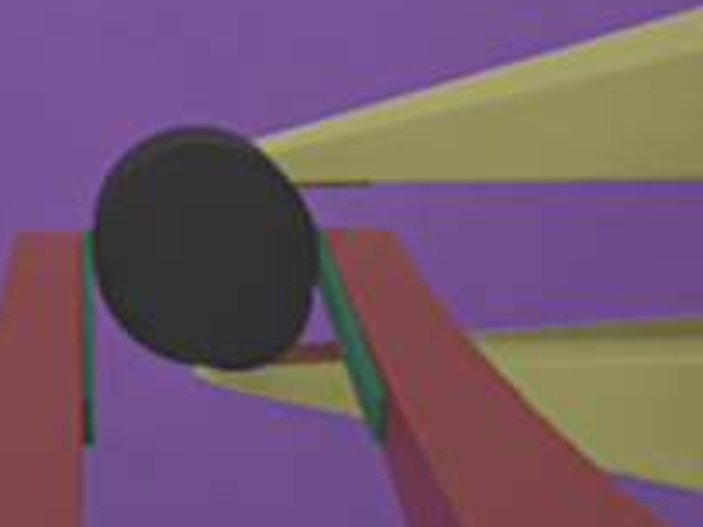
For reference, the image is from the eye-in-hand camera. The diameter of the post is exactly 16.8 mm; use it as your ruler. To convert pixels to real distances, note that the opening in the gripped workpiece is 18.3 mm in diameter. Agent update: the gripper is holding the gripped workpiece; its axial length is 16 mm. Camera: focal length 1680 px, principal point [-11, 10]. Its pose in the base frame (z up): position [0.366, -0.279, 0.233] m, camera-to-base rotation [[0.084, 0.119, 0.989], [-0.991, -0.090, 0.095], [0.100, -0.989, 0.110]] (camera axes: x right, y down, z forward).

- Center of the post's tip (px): [234, 292]
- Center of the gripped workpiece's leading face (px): [195, 226]
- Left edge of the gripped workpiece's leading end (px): [92, 226]
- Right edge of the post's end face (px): [314, 293]
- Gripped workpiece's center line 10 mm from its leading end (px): [201, 244]
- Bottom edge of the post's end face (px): [234, 373]
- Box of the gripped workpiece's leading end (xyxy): [93, 125, 298, 327]
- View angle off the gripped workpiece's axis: 10°
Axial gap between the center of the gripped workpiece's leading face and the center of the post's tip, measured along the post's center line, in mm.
Can't tell exactly when looking along the axis: probably 0 to 6 mm. A side view would help.
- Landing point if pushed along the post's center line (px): [194, 225]
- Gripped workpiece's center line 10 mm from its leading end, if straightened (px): [203, 237]
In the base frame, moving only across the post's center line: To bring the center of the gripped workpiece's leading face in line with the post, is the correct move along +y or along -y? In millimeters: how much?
4.7 mm -y
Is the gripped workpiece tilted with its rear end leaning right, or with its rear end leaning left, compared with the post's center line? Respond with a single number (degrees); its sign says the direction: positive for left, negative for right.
1
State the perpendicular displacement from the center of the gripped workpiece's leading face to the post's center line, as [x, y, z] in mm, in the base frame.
[0.9, -4.7, -6.5]
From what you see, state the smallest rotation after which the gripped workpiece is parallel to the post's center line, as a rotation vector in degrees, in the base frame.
[0, 4, 1]
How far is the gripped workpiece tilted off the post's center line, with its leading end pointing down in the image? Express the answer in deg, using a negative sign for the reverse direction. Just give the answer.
-4
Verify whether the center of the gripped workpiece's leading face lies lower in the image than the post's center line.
No
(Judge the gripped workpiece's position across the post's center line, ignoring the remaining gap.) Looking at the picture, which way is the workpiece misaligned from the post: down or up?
Up
